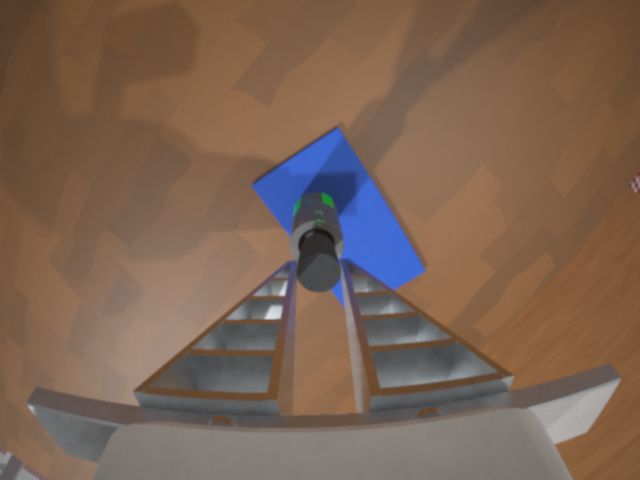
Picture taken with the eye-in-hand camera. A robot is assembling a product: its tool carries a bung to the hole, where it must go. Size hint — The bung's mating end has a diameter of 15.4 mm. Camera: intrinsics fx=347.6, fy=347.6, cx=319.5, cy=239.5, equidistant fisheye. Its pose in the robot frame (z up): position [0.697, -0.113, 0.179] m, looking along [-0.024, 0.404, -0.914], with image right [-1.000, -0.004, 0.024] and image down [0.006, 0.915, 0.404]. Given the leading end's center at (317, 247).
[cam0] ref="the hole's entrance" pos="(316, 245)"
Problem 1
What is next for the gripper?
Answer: It's lined up and straight, so slide it straight in.
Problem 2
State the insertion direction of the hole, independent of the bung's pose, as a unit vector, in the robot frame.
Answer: [0.00, 0.00, -1.00]
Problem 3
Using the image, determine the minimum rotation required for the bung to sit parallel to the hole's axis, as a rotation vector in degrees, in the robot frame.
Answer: [0, 0, 0]
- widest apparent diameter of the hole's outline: 38 px
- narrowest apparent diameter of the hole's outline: 34 px
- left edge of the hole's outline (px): (297, 246)
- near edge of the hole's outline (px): (316, 228)
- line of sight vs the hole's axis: 25°
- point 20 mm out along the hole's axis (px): (317, 268)
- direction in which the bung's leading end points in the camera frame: [-0.03, -0.41, 0.91]
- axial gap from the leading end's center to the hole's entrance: 0.0011 m
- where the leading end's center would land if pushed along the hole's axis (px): (317, 246)
